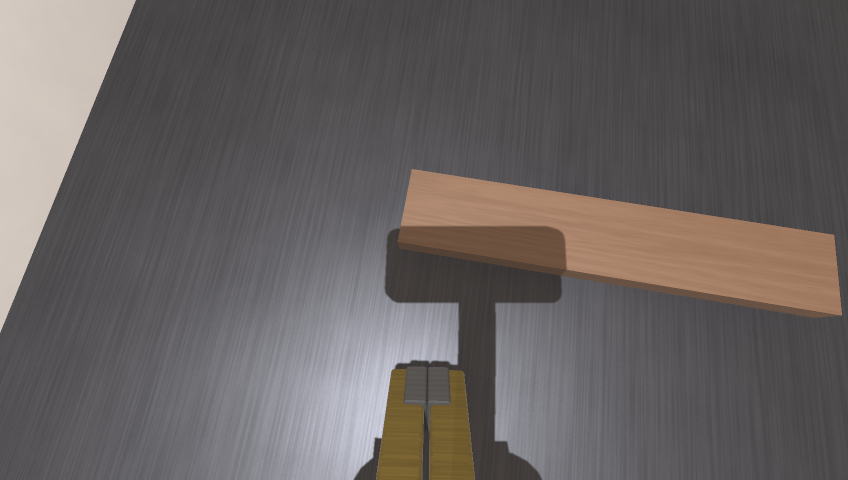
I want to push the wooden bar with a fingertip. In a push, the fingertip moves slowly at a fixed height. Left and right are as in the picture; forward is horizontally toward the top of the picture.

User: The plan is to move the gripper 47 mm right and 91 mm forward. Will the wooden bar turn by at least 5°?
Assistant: Yes

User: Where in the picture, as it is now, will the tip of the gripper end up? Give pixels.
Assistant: (526, 177)

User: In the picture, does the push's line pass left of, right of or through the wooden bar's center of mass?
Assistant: Left of it
